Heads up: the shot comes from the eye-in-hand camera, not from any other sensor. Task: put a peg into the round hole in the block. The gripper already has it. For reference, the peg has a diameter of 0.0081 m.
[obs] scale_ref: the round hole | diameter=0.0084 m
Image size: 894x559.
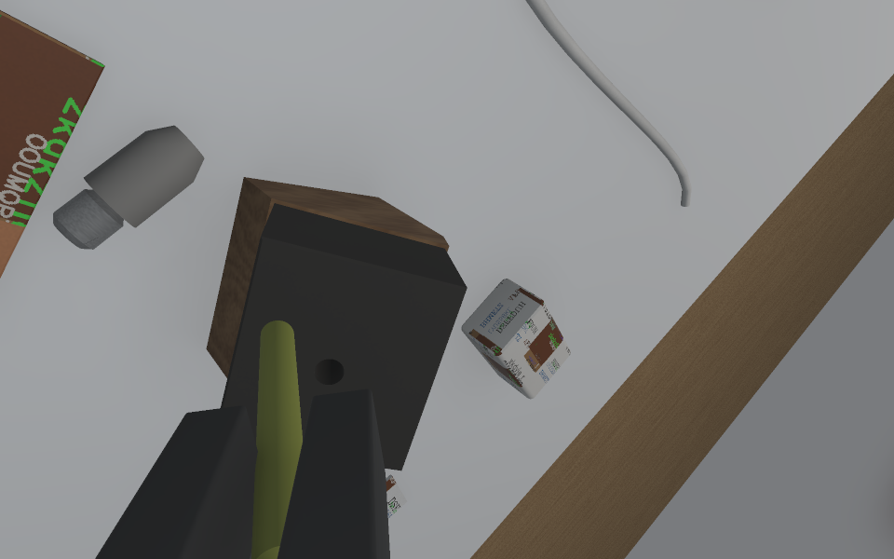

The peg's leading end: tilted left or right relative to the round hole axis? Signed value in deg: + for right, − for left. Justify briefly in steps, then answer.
Leading end at [277, 333]
50 mm back along its center line: [279, 455]
If it were straight, that would be at [250, 461]
The difference has a component of 28.7 px right
At about 6.0 px/mm, that's 28.7 / 6.0 = 4.8 mm
Its tail end leans asin(4.8 / 50) = 6° that way, so its leading end points left
Final answer: -6

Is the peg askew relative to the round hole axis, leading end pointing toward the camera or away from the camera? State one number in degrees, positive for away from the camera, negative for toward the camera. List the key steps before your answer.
If it were straight, the peg would be seen about 27° from end-on
It's seen about 25° from end-on
Its tail end leans 27 - 25 = 2° toward the camera, so its leading end points away from the camera
Final answer: 2

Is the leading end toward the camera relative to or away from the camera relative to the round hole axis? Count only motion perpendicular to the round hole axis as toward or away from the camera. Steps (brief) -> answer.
Leading end at [277, 333], round hole at [329, 372]
Gap along the axis ≈ 10.3 mm
Pushed straight in, it lands at [280, 316]
Its miss has a component of 52.1 px toward the camera
Scale that way ≈ 3.23 px/mm
Offset = 52.1 / 3.23 = 16.1 mm
Final answer: toward

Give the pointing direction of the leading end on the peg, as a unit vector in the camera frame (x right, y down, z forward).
[-0.28, -0.34, 0.90]
